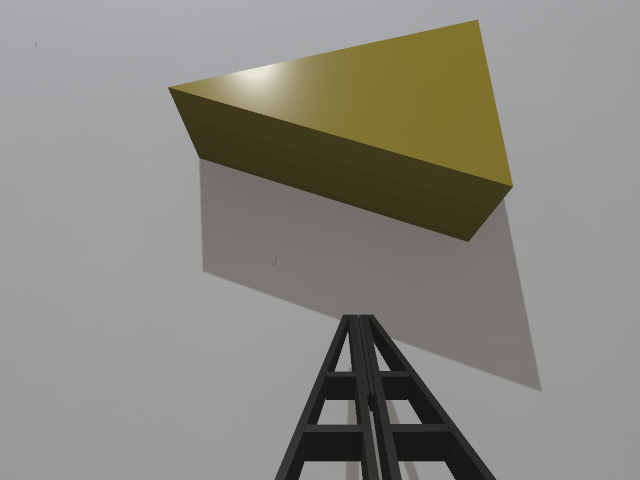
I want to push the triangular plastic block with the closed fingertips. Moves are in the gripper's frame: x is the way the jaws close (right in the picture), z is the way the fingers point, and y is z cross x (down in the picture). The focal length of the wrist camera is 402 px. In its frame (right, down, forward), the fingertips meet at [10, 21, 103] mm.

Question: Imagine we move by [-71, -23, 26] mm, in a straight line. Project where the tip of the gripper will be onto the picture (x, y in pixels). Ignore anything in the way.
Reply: [109, 204]

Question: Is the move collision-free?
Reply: Yes.

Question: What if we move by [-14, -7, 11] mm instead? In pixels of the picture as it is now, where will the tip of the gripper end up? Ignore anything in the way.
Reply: [304, 278]

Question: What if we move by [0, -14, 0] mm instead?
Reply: [360, 276]
